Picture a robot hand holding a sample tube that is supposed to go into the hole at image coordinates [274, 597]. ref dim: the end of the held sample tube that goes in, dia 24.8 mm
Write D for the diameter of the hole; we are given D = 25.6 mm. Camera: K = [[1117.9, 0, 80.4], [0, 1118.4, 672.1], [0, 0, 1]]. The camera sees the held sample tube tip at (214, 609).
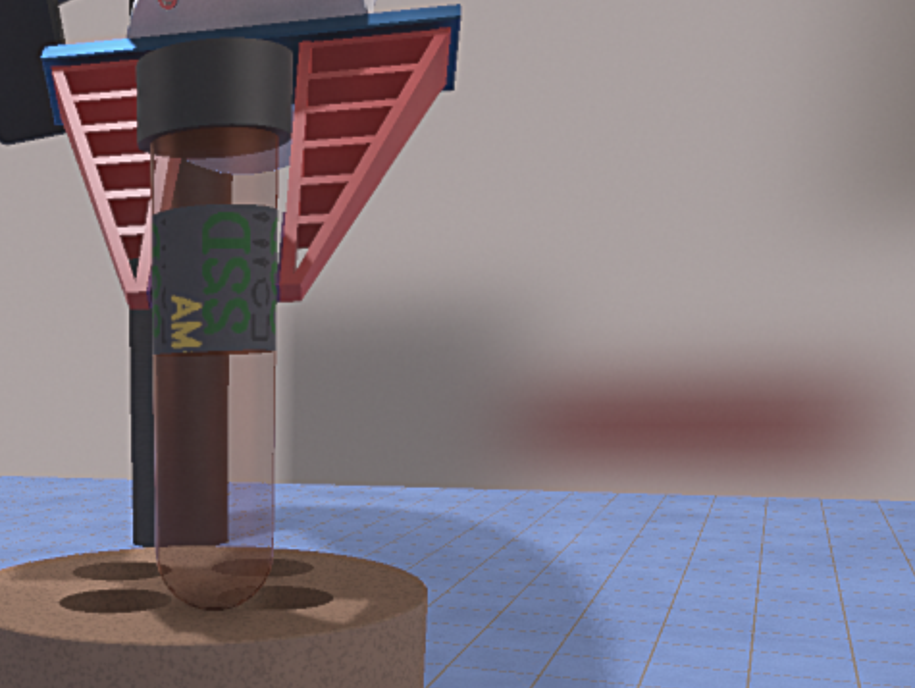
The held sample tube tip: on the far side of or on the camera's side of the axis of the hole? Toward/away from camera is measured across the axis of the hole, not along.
Camera's side

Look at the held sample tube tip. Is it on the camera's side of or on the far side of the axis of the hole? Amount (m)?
0.0124 m to the camera's side

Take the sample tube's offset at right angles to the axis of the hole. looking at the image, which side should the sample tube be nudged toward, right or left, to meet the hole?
right

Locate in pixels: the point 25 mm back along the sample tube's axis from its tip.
(214, 490)

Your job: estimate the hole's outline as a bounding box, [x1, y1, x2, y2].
[216, 585, 333, 610]

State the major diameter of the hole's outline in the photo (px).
117

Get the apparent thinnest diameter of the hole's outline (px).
25

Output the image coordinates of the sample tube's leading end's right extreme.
(226, 609)

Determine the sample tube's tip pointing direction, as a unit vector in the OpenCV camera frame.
[0.03, 0.97, 0.24]

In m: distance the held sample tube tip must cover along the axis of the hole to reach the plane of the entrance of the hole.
0.0003 m

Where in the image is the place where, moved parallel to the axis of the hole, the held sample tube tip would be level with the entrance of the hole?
(214, 610)
